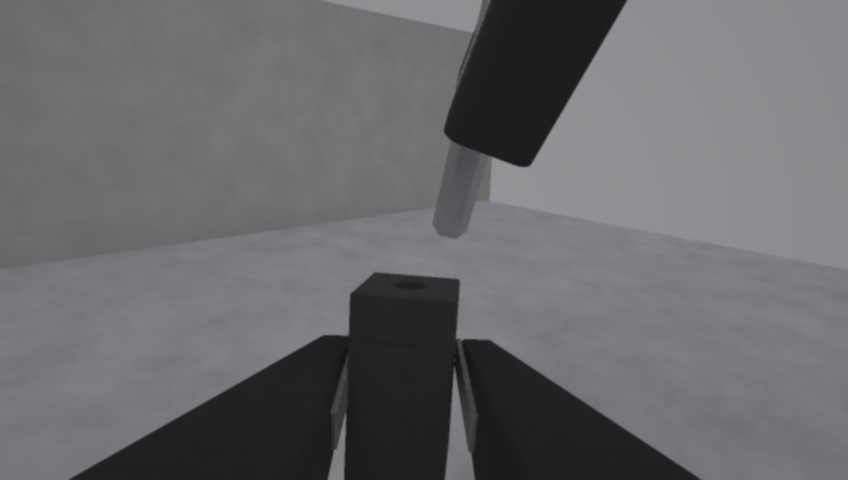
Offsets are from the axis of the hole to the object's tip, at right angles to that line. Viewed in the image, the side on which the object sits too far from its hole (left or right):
Right

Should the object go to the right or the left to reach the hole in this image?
The left

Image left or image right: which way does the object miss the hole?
Image right

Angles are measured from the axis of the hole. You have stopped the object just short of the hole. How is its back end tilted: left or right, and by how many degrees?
Right, 7°

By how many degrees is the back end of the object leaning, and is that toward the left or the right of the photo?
7°, toward the right.

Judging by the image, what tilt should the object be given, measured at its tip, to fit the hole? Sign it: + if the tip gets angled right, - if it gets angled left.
7°

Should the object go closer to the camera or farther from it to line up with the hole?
Farther

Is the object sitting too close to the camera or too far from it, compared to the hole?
Too close

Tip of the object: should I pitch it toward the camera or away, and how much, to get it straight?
Toward, 32°

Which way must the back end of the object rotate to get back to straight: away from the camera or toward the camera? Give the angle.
Away from the camera, 32°

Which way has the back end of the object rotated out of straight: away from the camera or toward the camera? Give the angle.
Toward the camera, 32°
